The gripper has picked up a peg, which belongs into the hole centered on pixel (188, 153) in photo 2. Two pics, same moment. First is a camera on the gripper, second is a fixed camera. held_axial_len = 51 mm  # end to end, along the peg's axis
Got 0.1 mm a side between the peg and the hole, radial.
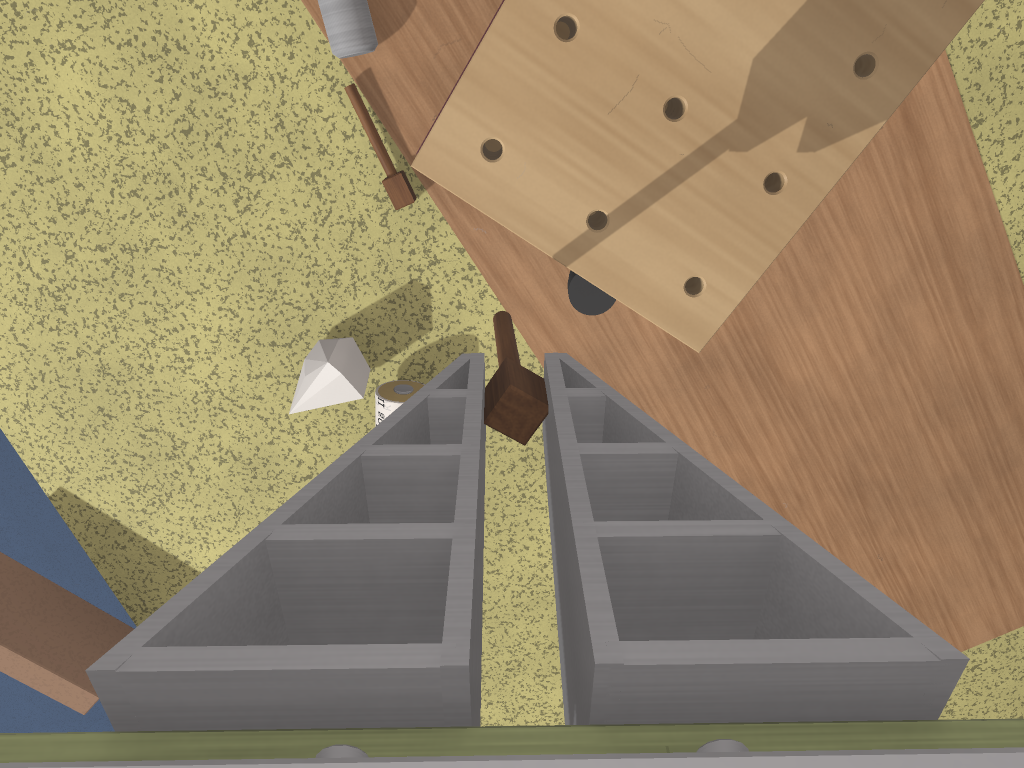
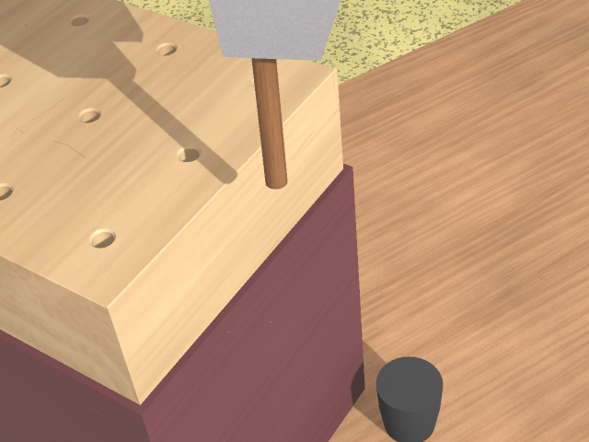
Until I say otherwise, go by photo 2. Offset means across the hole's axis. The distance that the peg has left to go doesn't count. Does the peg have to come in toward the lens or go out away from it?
out
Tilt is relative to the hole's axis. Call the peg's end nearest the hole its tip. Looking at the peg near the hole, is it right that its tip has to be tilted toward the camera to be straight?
No
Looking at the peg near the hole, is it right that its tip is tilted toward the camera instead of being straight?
Yes
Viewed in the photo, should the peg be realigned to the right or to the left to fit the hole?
Left
